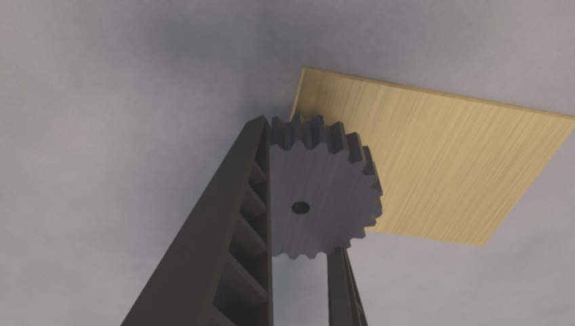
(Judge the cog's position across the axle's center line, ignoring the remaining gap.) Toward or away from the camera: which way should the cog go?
Away from the camera

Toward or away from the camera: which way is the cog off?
Toward the camera

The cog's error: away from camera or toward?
Toward the camera.

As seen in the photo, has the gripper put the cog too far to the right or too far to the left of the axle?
It has put it too far to the left.

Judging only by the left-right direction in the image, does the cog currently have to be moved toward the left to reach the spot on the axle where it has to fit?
No
